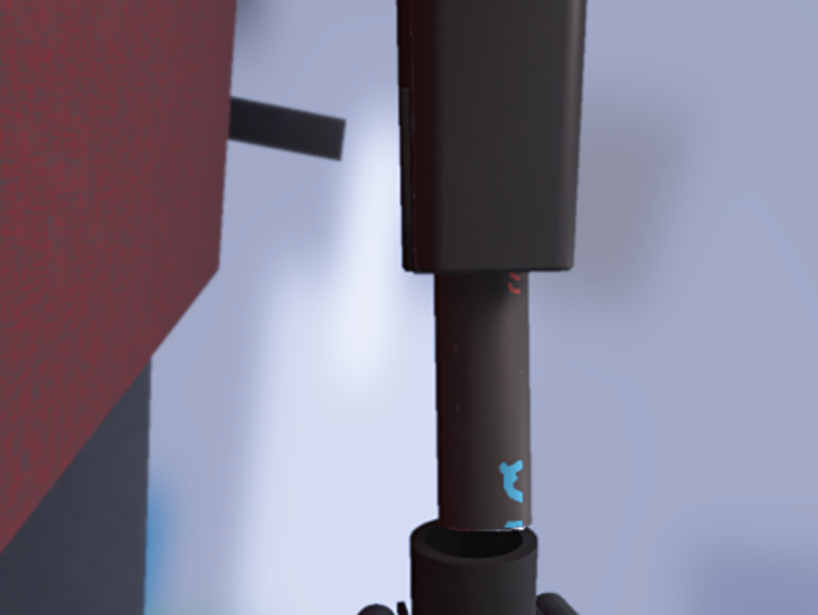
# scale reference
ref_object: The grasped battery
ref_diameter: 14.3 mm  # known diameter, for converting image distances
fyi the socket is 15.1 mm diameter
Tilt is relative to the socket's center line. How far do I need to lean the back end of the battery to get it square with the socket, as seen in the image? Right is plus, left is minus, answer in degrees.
2°
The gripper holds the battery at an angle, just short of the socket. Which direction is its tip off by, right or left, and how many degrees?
Right, 2 degrees
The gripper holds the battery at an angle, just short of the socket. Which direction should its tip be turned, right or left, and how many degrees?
Left, 2 degrees
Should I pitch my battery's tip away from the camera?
Yes.
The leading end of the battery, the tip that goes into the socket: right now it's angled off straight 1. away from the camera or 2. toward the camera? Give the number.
2
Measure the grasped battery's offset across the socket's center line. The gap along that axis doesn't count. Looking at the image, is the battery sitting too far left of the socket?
No
